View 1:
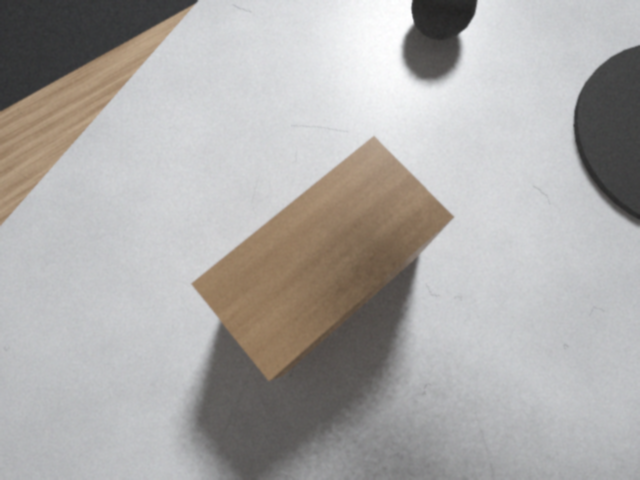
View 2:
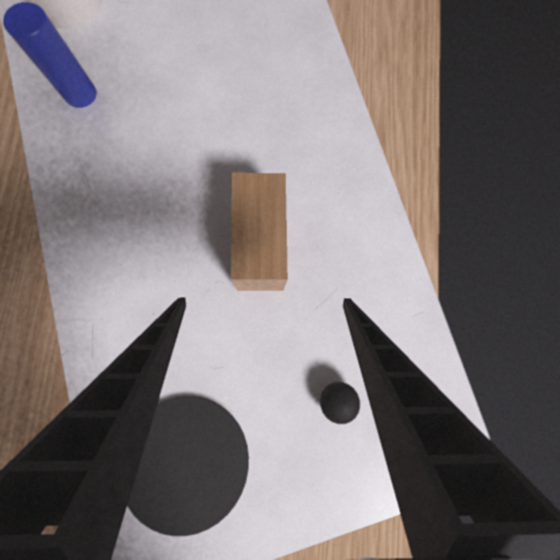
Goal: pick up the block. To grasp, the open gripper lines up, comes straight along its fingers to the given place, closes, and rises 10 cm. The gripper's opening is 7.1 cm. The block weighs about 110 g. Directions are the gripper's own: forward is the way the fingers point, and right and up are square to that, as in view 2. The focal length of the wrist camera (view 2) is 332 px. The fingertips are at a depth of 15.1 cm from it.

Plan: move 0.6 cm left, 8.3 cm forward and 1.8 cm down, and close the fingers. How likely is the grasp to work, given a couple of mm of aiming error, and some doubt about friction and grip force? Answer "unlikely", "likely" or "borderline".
borderline
